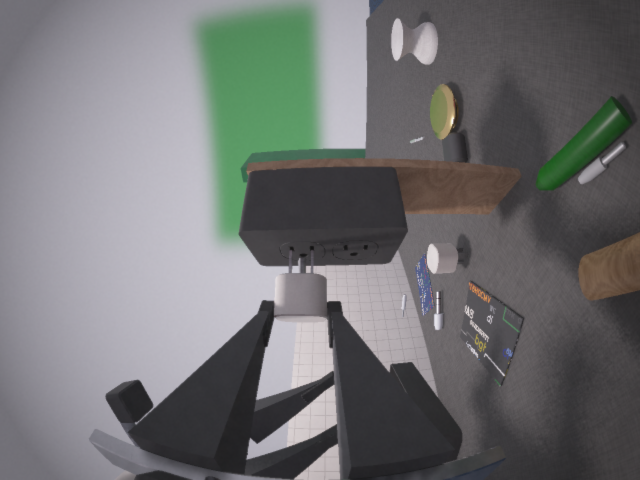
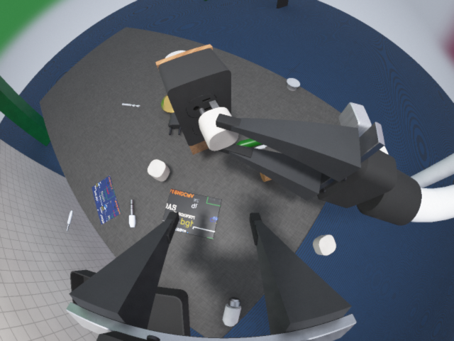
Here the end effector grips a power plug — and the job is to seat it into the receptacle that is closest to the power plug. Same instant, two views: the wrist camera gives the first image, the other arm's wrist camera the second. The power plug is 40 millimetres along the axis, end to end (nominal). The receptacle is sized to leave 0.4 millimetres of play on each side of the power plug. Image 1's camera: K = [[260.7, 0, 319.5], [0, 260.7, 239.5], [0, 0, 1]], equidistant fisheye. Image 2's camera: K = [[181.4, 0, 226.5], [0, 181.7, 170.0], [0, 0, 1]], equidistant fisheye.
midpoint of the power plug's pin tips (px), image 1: (302, 255)
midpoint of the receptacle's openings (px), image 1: (302, 251)
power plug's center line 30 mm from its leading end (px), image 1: (301, 302)
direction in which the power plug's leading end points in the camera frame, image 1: [0.00, -0.90, 0.43]
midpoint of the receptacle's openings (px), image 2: (202, 106)
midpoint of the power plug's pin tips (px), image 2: (207, 107)
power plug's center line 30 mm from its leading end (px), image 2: (219, 131)
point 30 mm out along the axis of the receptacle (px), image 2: (214, 129)
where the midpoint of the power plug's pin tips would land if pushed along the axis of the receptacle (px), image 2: (205, 105)
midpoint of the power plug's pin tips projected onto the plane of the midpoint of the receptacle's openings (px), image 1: (302, 249)
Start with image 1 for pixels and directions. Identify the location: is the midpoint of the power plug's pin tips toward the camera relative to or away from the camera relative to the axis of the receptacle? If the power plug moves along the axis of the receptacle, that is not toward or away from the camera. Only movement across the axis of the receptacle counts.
toward
